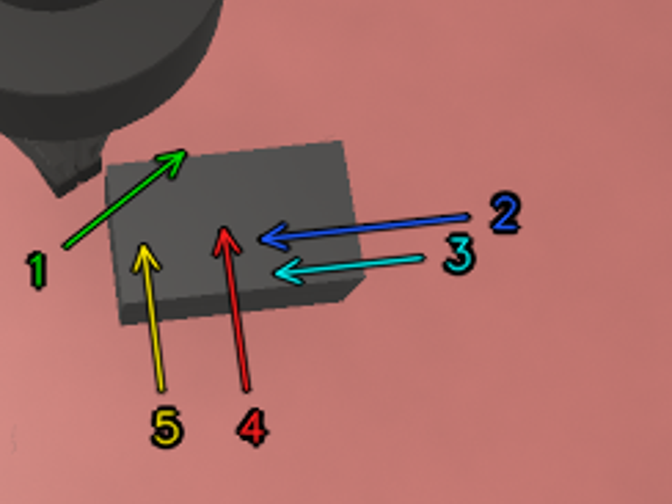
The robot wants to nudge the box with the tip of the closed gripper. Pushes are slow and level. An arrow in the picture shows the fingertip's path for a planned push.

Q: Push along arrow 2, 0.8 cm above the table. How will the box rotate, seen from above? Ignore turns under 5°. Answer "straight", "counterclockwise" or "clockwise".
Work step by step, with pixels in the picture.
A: The push goes from [466, 217] to [262, 239].
In the picture, it goes mostly left.
The center of mass is at [228, 235]. Projected to the push's height, it's at [225, 242].
The push's line passes through the center of mass.
Pushing left, through the center of mass, slides it with almost no turn.
Answer: straight
